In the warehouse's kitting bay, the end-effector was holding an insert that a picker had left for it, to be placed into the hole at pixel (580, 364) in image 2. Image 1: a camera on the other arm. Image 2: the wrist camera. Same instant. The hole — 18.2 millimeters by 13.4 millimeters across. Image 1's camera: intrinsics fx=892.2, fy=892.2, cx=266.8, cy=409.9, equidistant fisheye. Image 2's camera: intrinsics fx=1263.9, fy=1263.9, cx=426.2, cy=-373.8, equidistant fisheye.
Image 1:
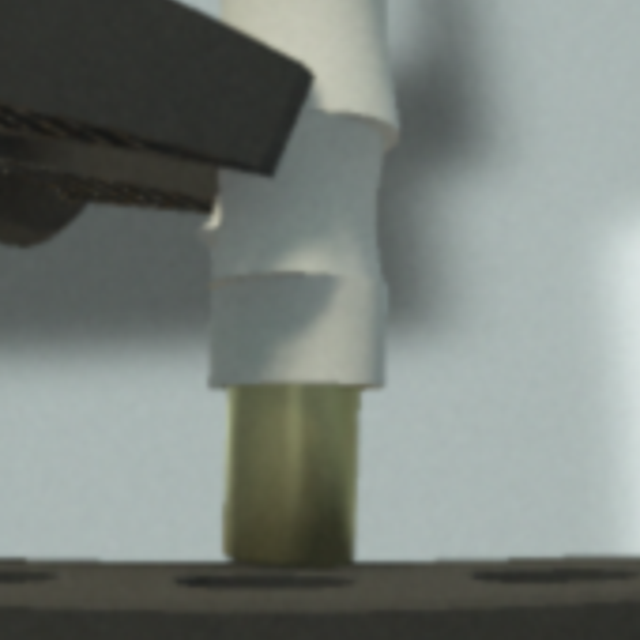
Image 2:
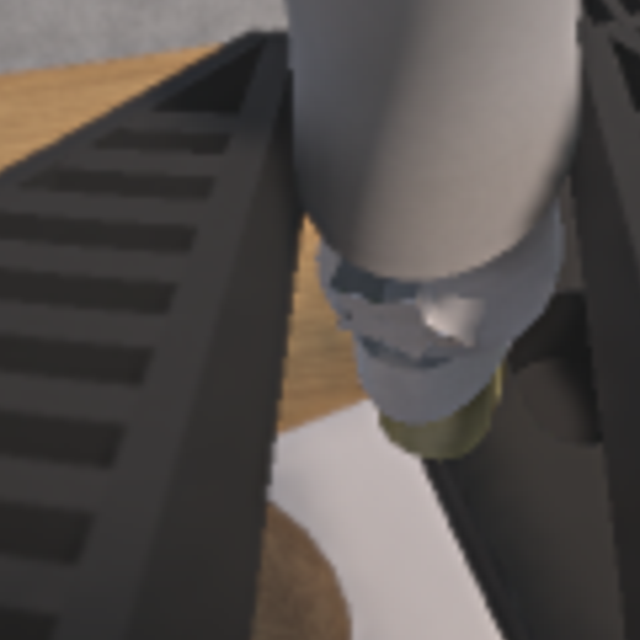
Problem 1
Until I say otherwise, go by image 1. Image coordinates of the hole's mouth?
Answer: [264, 579]
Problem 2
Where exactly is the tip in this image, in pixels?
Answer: [287, 560]
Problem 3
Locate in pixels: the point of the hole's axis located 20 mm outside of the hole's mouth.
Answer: [264, 379]
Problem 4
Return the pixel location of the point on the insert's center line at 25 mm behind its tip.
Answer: [294, 344]
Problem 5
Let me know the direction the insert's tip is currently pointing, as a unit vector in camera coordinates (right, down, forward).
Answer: [-0.03, 1.00, -0.05]
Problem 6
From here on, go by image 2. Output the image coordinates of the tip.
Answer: [443, 391]
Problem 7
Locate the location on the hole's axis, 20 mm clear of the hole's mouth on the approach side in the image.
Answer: [597, 284]
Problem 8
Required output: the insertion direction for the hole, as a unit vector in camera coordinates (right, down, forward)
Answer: [0.02, 0.82, 0.57]
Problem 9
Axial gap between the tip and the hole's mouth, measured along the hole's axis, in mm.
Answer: 0.4 mm
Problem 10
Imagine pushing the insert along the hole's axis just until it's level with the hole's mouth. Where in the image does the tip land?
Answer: [443, 392]
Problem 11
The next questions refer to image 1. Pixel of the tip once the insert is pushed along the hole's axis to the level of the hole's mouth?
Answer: [287, 563]
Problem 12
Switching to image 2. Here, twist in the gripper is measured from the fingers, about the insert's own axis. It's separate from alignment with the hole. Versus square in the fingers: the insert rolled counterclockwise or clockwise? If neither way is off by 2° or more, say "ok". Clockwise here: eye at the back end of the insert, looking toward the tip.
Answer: clockwise
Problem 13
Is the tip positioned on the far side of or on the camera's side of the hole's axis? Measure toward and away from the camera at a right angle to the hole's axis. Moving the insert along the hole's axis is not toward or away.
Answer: camera's side
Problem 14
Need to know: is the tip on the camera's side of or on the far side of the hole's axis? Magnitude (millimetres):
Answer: 4.6 mm to the camera's side
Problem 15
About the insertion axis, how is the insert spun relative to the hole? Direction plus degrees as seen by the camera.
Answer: CW 38.9°
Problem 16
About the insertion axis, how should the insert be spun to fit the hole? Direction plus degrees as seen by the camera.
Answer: CCW 38.9°
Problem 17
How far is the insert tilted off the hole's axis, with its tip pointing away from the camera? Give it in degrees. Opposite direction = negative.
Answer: -1.8
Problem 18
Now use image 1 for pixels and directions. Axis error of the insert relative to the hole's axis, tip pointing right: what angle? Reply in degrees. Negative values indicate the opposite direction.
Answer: -1.7
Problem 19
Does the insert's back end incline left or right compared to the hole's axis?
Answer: right
